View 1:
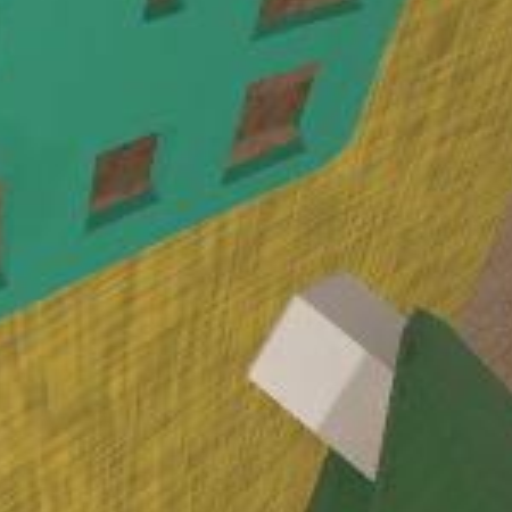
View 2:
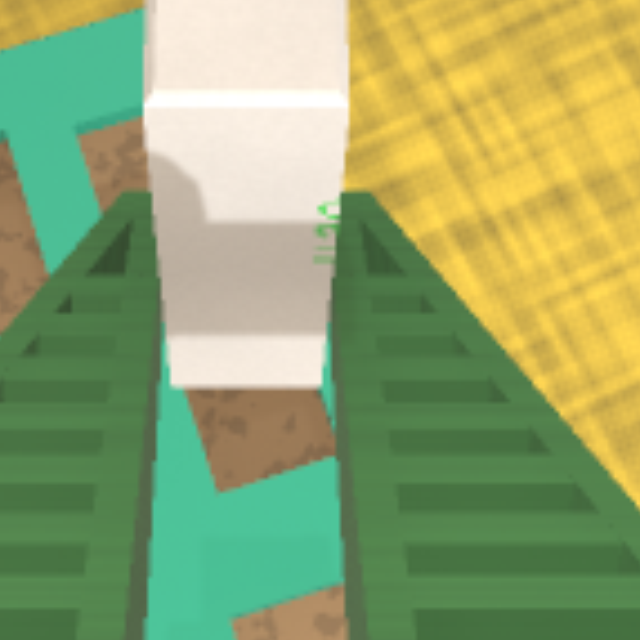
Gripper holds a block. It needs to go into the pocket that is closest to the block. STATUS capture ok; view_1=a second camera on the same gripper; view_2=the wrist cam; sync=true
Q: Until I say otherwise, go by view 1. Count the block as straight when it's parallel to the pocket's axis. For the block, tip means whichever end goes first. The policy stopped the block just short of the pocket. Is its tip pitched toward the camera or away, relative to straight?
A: Its tip is pitched toward the camera.

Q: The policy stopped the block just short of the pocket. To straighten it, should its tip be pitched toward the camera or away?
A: Its tip should be pitched away from the camera.

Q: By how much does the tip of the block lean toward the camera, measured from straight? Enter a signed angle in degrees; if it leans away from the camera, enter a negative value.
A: 7°
